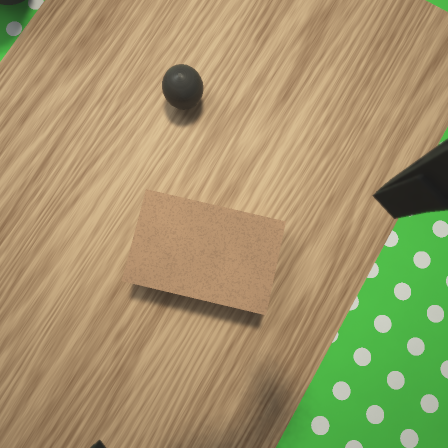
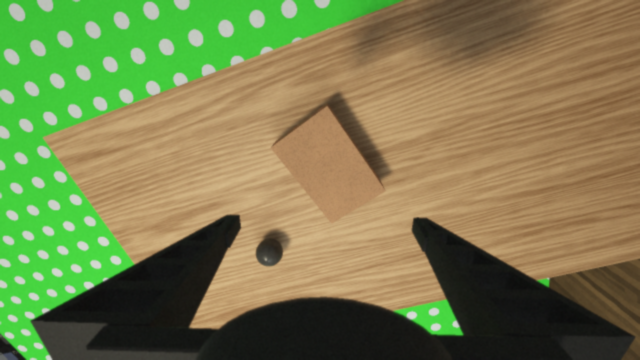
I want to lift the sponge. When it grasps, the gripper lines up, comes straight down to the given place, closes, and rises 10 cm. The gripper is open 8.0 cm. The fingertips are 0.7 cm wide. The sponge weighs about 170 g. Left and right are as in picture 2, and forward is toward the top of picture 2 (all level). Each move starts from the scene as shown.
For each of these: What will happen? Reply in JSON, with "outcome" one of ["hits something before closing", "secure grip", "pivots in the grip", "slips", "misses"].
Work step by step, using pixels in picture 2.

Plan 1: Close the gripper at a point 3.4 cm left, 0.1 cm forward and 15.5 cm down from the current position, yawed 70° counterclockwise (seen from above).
Open fingertips: (281, 175) and (305, 103)
Their height above the table: 2.0 cm
Way in: clear.
The fingers overlap it by 1.0 cm from their tips.
They meet a corner or a slope.
That's too steep for friction to hold.
Answer: {"outcome": "slips"}

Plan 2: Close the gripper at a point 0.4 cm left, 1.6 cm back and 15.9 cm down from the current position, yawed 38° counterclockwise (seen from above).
Open fingertips: (293, 178) and (353, 133)
Their height above the table: 1.6 cm
Way in: clear.
The fingers overlap it by 1.4 cm from their tips.
Width at the pads: 6.8 cm
Once gripped, the pads press on it head-on.
Weight: about 170 g
Center of mass: (329, 165), 1.3 cm horizontally from the middle of where it's gripped
The pads can hold that.
Answer: {"outcome": "secure grip"}
